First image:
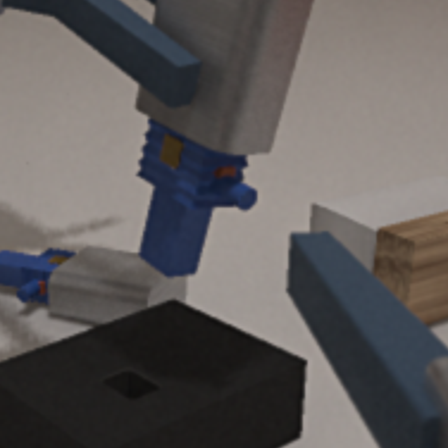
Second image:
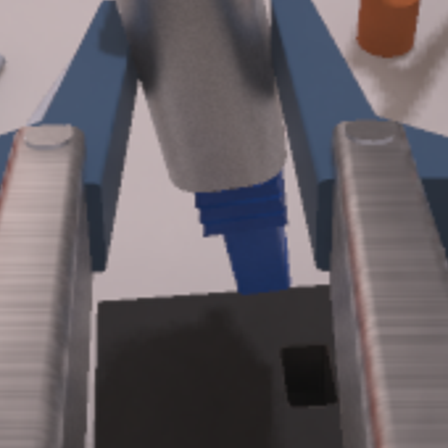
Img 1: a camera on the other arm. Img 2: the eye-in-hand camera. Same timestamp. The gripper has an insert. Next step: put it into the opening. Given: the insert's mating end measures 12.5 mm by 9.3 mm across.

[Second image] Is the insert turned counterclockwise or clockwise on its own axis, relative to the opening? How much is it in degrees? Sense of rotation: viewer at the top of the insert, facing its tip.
4° clockwise
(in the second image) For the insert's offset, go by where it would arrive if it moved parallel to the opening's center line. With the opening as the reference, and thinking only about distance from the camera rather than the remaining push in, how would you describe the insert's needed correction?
Closer to the camera
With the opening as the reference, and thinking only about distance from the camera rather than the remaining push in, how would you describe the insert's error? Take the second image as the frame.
Further from the camera than the target
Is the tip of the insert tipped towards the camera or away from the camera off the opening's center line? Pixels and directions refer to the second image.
towards
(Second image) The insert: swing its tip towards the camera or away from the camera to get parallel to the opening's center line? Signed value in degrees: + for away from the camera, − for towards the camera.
+7
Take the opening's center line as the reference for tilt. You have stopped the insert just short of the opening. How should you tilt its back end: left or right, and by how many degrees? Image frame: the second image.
Right, 11°
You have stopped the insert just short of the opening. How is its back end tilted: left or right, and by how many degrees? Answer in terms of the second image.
Left, 11°
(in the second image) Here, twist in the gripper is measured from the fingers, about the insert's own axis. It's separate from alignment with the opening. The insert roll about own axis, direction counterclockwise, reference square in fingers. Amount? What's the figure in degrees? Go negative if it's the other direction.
-1
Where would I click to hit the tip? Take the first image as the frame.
(166, 265)
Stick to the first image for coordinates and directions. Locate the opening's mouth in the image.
(130, 382)
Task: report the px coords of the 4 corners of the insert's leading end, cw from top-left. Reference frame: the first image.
(137, 255), (166, 253), (196, 274), (167, 277)
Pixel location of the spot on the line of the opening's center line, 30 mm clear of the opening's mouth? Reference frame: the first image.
(128, 272)
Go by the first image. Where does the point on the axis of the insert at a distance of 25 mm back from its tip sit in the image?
(191, 165)
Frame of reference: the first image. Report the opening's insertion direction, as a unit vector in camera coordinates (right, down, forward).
[0.05, 0.91, 0.42]
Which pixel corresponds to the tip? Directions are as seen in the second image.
(263, 266)
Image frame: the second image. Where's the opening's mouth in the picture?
(308, 373)
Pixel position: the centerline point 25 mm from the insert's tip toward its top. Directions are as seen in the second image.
(236, 158)
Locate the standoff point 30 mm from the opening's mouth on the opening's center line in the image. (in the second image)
(314, 284)
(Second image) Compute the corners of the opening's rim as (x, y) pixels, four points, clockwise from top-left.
(279, 346), (326, 343), (338, 403), (288, 406)
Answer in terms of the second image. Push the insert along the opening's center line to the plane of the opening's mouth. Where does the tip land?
(262, 358)
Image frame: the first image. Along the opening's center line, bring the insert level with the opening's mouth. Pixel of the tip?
(166, 378)
